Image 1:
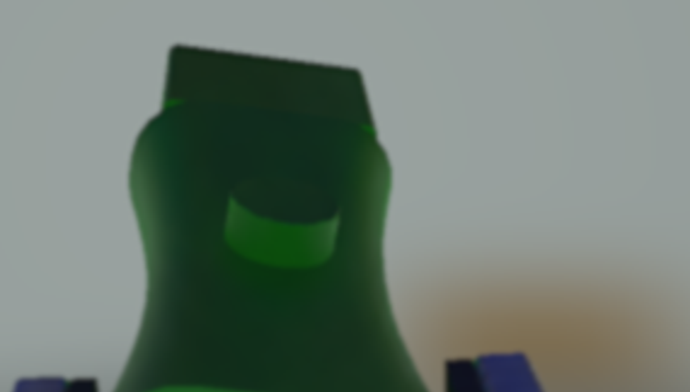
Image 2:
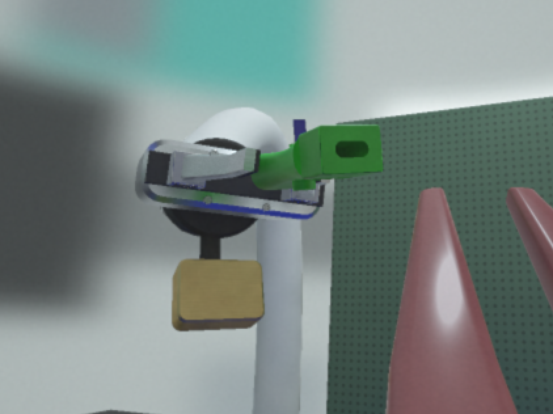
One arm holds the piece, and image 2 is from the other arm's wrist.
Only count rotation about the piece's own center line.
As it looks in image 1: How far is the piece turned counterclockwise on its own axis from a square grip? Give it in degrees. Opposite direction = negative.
-11
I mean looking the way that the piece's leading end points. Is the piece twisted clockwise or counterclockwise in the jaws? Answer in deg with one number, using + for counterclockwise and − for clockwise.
-11
